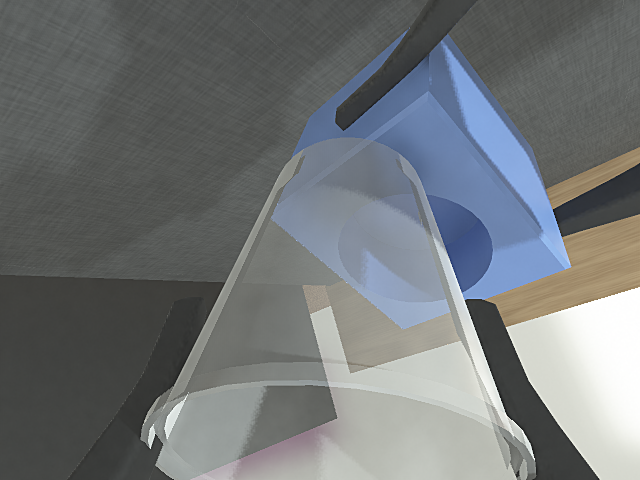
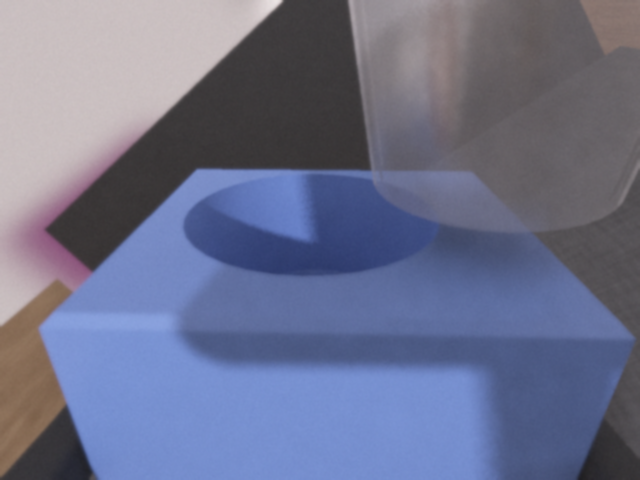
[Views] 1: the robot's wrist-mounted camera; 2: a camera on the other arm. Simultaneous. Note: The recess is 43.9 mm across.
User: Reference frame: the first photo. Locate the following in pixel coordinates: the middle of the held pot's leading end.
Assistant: (348, 203)
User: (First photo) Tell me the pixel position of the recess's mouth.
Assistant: (412, 254)
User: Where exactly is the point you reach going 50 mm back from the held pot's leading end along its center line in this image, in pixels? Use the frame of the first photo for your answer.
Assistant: (336, 394)
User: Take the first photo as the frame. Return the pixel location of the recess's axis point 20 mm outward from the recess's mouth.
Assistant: (409, 308)
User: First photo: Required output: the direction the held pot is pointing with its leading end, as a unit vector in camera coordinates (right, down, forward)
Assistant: [0.09, -0.68, 0.73]
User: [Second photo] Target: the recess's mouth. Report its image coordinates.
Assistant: (311, 211)
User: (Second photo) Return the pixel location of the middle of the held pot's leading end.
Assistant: (487, 175)
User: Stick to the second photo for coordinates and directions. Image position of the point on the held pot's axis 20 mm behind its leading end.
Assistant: (506, 39)
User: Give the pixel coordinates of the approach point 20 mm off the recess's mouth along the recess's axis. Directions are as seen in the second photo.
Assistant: (310, 93)
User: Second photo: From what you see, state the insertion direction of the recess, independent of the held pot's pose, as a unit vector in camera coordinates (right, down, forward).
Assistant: [0.00, 0.90, 0.45]
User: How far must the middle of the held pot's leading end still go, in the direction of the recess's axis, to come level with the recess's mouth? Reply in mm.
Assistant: 7.7 mm
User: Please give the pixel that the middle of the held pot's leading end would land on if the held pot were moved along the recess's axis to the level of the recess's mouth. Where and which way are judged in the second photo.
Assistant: (479, 218)
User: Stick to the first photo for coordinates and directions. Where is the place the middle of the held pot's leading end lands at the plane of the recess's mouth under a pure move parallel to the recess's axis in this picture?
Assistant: (352, 185)
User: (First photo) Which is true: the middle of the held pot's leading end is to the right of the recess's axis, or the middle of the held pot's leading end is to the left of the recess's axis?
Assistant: left
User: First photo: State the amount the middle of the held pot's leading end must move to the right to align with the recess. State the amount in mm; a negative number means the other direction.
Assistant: 18.7
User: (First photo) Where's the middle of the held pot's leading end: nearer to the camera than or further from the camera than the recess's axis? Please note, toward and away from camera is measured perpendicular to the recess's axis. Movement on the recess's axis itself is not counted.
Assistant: nearer
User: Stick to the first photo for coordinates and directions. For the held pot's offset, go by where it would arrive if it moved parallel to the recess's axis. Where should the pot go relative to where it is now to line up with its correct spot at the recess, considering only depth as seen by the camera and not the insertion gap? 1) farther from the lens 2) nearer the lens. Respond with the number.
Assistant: 1
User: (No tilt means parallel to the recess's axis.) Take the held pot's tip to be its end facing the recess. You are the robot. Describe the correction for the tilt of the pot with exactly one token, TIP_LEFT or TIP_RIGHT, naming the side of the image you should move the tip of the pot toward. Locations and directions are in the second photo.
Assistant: TIP_LEFT
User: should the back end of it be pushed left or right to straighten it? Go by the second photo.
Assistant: right
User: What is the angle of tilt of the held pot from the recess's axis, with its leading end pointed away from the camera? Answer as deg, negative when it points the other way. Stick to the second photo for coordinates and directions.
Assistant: 5.1
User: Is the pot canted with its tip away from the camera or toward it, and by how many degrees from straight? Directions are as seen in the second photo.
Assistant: Tip away from the camera, 5.1°
